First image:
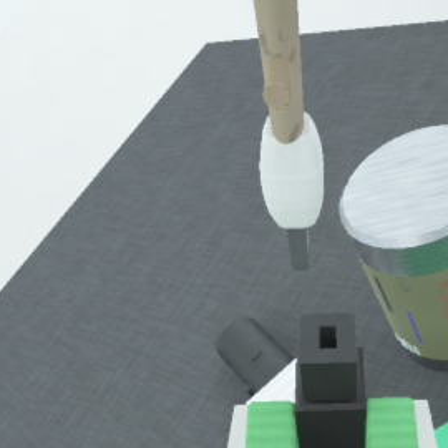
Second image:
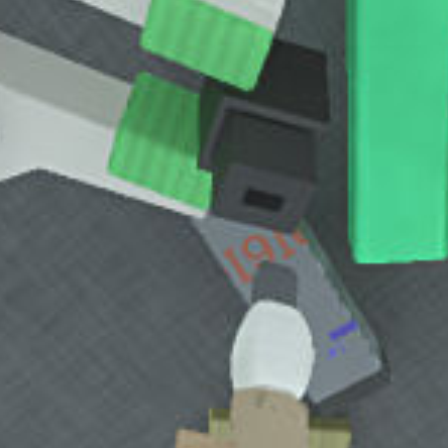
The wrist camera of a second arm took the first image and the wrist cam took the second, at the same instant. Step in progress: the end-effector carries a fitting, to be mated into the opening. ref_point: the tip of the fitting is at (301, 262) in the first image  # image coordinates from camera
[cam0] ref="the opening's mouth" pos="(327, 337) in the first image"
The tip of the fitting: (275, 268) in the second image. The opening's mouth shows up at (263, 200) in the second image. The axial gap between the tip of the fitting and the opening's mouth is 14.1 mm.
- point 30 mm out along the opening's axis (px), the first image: (319, 148)
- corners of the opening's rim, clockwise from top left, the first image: (319, 326), (336, 325), (336, 348), (319, 348)
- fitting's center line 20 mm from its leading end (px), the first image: (287, 117)
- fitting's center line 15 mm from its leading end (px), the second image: (271, 370)
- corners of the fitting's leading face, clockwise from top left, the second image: (263, 259), (291, 267), (286, 277), (258, 269)
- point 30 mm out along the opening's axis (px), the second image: (266, 396)
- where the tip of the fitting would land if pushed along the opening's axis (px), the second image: (273, 181)
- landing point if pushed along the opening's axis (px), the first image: (307, 337)
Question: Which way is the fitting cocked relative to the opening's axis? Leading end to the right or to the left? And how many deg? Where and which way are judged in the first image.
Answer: 1 degree right
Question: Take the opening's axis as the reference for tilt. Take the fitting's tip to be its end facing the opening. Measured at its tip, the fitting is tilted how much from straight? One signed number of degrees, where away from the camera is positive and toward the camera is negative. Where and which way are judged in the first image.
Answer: +3°
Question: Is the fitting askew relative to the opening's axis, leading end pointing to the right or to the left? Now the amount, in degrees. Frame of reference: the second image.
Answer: 3 degrees right
